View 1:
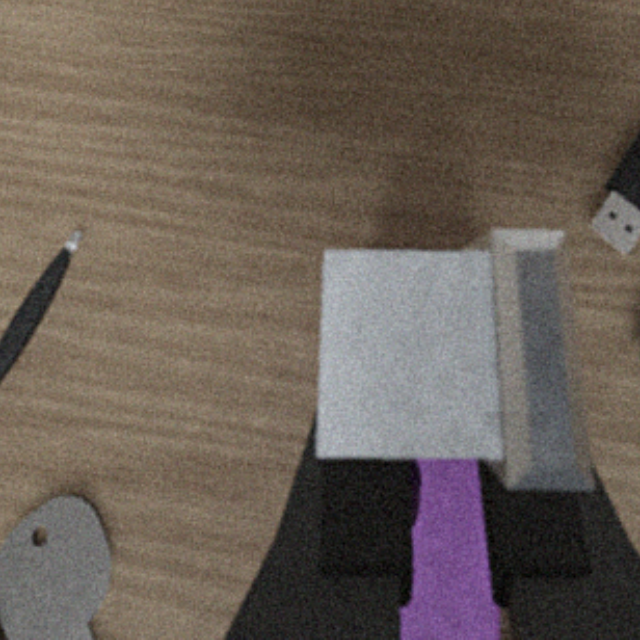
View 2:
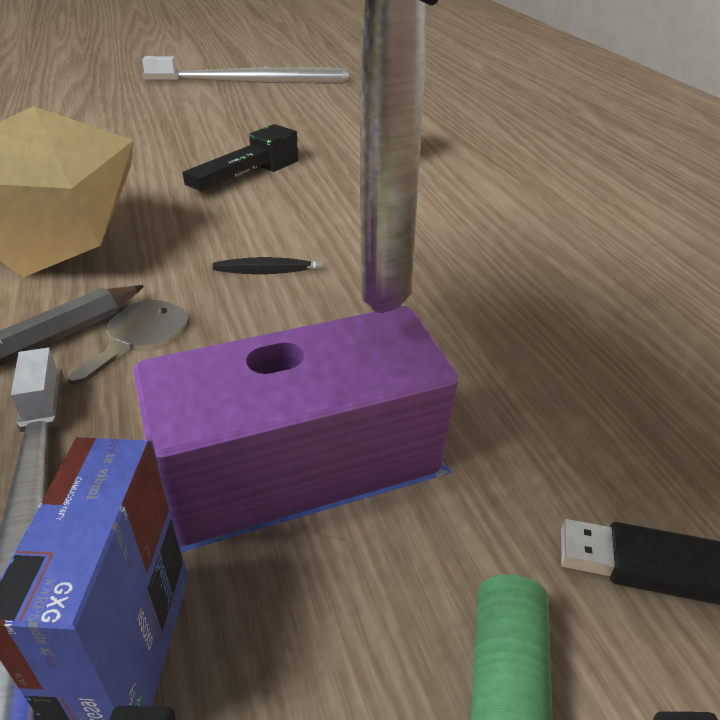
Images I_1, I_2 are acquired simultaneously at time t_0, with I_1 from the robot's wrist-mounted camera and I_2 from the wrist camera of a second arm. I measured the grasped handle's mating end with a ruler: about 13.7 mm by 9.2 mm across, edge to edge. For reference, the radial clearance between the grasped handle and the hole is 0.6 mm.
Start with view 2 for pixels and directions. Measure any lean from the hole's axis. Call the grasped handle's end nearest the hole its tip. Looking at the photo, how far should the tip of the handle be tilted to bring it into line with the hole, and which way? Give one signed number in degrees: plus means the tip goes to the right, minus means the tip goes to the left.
-3°

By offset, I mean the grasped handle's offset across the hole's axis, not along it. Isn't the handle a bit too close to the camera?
No

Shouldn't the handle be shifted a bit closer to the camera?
Yes

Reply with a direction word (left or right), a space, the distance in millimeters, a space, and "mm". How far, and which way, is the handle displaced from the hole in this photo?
right 28.5 mm

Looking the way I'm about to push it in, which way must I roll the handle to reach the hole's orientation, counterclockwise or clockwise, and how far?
Clockwise, 6°.

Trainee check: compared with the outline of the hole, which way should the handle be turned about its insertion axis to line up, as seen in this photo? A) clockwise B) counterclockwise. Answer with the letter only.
A
